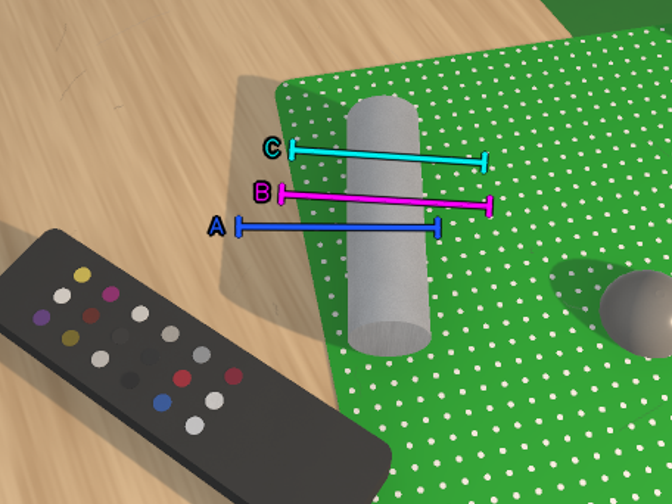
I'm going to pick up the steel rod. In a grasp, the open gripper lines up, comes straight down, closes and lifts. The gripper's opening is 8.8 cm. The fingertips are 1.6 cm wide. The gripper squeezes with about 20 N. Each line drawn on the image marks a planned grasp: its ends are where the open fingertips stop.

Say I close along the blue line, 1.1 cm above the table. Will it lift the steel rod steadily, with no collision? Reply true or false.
true
